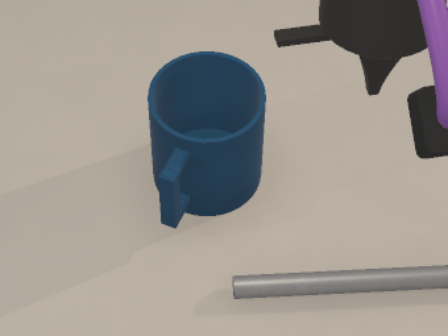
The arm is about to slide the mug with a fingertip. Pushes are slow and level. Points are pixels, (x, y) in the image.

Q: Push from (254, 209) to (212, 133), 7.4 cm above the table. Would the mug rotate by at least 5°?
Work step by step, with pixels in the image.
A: In the image, it goes mostly up.
The center of mass is at (203, 146). Projected to the push's height, it's at (203, 118).
The push's line passes through the center of mass.
Pushing up, through the center of mass, slides it with almost no turn.
Answer: No.
